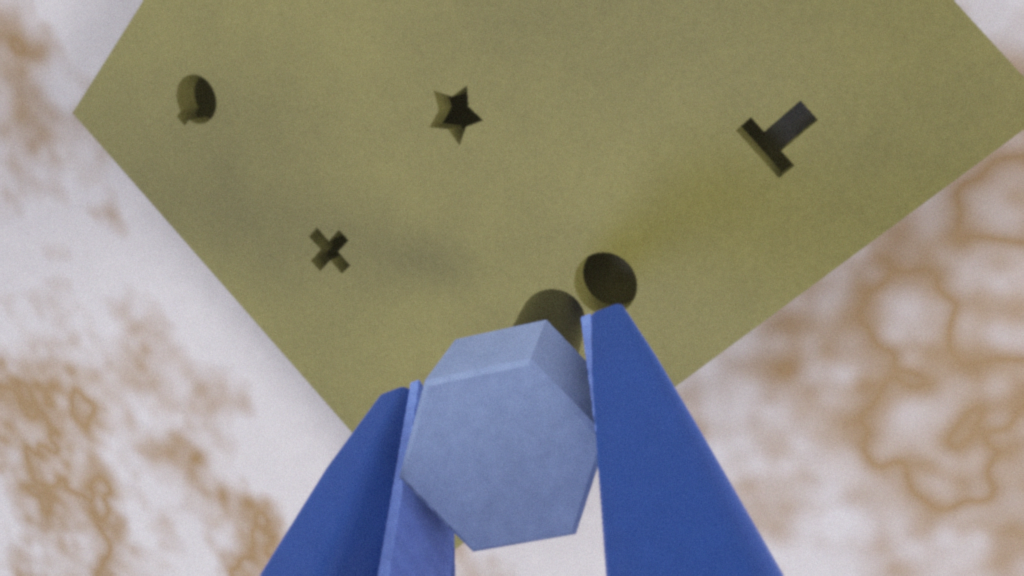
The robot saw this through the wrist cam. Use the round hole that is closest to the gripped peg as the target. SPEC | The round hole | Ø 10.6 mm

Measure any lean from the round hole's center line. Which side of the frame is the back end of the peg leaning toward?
Right

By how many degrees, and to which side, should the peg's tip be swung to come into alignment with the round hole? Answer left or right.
14 degrees, right

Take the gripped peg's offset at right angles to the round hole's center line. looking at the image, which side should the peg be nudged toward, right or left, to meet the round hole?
right

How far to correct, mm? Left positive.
-3.0 mm

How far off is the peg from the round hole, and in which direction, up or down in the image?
0.6 mm down

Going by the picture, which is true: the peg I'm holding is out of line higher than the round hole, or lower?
lower

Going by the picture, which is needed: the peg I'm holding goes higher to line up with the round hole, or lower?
higher

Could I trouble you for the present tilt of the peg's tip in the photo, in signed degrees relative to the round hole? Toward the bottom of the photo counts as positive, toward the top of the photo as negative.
+6°

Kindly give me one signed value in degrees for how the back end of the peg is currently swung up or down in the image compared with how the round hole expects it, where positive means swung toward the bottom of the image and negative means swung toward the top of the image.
-6°
